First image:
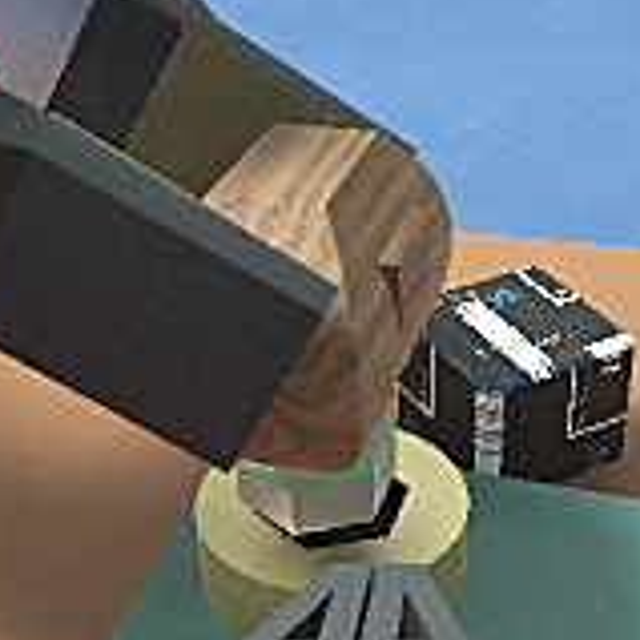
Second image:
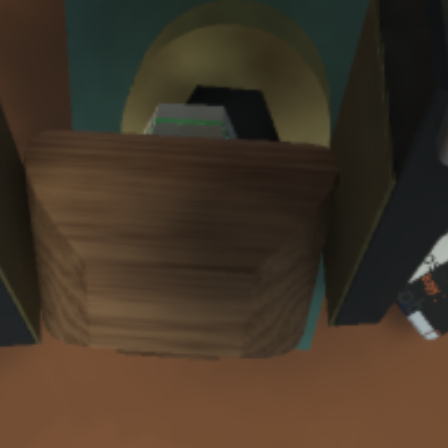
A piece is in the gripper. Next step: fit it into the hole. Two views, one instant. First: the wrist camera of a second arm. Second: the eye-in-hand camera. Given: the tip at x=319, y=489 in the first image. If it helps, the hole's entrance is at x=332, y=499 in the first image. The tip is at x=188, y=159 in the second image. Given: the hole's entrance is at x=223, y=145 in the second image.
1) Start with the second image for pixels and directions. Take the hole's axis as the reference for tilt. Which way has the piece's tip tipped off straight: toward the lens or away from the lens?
Away from the lens, by 3°.

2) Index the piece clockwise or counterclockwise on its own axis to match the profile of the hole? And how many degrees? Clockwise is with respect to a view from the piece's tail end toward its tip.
clockwise, 1°

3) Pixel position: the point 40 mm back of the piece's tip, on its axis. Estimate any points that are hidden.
x=171, y=280

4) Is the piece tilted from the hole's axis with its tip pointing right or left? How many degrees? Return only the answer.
left, 2°

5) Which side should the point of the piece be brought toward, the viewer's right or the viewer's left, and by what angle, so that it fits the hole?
The viewer's right, 2°

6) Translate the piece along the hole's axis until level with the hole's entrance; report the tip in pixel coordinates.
x=192, y=143

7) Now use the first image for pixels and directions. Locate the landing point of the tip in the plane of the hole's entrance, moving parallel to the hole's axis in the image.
x=320, y=524

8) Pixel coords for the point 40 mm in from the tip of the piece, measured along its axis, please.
x=302, y=222

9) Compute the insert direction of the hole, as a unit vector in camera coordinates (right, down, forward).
[-0.03, 0.81, 0.58]

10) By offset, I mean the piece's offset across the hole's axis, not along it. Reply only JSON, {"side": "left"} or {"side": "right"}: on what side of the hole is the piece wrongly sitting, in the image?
{"side": "left"}

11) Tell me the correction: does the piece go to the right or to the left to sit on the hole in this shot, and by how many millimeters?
To the right, 2 millimeters
